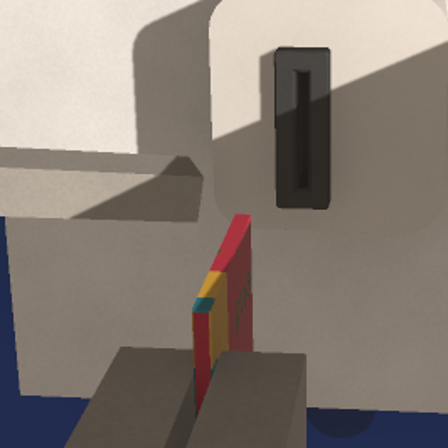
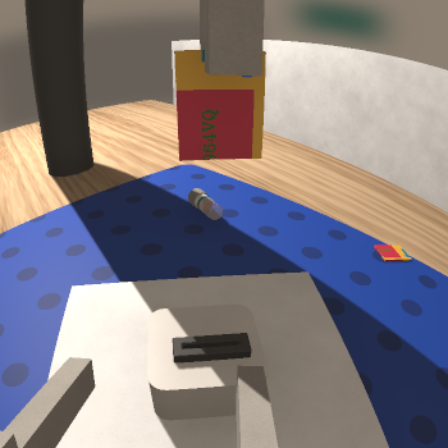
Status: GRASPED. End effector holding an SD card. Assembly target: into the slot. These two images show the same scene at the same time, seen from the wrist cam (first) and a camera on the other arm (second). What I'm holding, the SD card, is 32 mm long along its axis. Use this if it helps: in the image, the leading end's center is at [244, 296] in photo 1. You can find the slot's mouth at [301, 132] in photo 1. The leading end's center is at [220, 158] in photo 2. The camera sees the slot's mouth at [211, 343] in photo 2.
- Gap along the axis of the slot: 79 mm
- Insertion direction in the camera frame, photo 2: [0.02, 0.74, 0.67]
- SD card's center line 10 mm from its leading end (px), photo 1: [233, 327]
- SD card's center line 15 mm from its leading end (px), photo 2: [220, 108]
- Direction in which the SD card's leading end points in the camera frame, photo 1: [0.09, -0.29, 0.95]
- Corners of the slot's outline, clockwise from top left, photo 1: [295, 72], [307, 73], [308, 189], [296, 189]

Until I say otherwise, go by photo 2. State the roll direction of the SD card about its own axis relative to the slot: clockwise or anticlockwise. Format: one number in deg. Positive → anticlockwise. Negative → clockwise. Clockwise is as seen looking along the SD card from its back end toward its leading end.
0
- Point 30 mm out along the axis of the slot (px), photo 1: [284, 178]
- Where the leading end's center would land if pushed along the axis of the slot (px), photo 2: [214, 343]
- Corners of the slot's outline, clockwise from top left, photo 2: [182, 343], [239, 339], [240, 343], [182, 348]
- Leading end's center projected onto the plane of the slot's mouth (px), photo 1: [302, 138]
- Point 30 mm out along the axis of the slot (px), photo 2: [213, 288]

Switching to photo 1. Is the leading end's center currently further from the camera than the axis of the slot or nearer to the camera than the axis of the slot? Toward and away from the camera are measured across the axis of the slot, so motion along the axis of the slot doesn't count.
Further

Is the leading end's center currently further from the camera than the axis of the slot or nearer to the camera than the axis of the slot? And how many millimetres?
1 mm further
